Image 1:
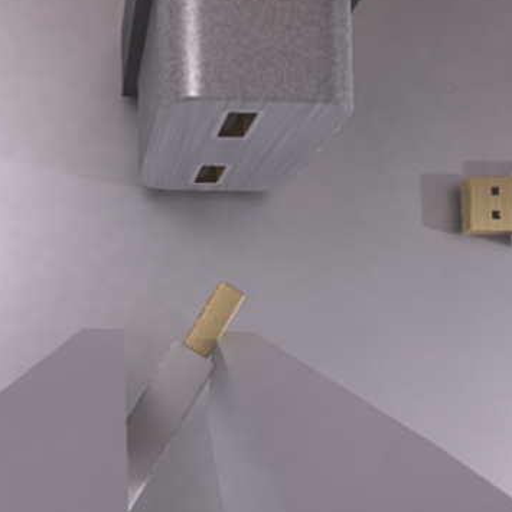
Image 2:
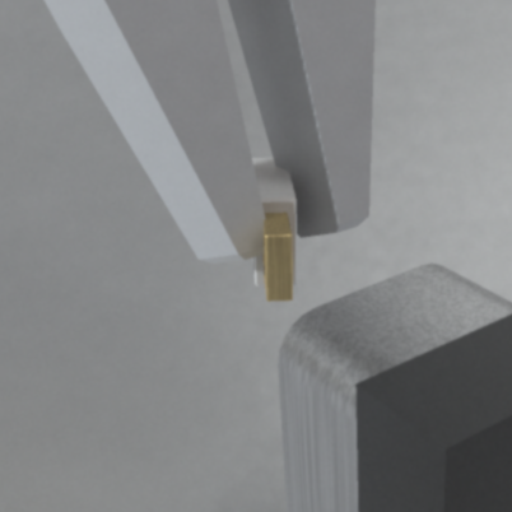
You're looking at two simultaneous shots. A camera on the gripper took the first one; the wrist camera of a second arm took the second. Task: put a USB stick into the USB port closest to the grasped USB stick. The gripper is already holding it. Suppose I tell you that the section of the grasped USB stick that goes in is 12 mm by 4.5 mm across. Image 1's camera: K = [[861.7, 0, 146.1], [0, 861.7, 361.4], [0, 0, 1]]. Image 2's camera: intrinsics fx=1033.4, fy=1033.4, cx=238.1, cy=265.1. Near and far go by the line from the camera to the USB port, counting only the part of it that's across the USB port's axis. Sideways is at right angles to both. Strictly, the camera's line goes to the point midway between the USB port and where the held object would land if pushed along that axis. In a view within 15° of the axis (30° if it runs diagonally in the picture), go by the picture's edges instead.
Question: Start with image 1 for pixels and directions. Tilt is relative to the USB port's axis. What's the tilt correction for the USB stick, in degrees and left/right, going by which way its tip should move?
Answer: 31.4° left

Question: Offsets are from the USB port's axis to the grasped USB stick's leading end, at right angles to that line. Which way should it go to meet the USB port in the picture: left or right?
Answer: Right

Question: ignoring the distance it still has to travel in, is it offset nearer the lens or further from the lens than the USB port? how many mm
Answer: nearer the lens, 1.0 mm

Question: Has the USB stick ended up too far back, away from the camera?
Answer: No
